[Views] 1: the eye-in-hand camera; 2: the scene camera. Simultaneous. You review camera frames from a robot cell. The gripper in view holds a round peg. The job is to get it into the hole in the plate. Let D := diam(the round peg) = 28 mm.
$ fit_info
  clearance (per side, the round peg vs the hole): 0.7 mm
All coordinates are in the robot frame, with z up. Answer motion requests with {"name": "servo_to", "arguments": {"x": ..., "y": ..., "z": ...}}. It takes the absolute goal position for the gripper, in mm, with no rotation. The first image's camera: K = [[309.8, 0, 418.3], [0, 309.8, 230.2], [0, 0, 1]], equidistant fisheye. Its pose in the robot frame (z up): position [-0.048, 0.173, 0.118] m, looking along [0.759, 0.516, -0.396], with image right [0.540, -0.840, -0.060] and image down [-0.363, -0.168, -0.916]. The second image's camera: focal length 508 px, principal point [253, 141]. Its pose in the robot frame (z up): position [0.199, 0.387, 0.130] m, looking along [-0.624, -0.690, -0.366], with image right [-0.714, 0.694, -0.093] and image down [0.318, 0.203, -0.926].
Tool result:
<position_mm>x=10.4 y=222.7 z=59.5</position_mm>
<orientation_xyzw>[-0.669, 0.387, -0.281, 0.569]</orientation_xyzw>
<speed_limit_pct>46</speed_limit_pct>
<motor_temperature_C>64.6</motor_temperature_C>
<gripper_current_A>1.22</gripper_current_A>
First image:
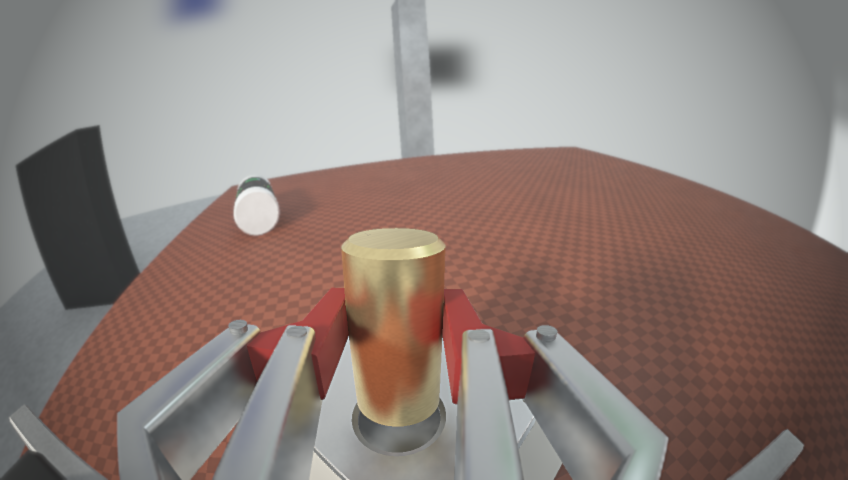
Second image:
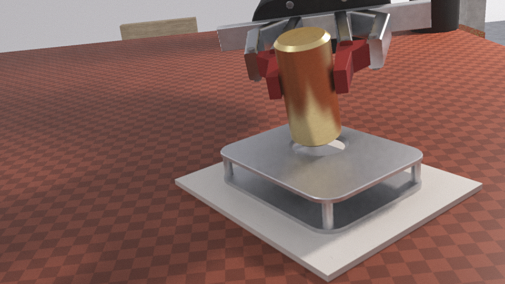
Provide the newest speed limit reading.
46%
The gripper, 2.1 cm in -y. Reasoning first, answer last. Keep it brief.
Now at x=10.4 y=222.7 z=59.5
Move by x=0.0 y=-21.0 z=0.0
x: 10.4 + 0.0 = 10.4
y: 222.7 - 21.0 = 201.7
z: 59.5 + 0.0 = 59.5
=> {"name": "servo_to", "arguments": {"x": 10.4, "y": 201.7, "z": 59.5}}
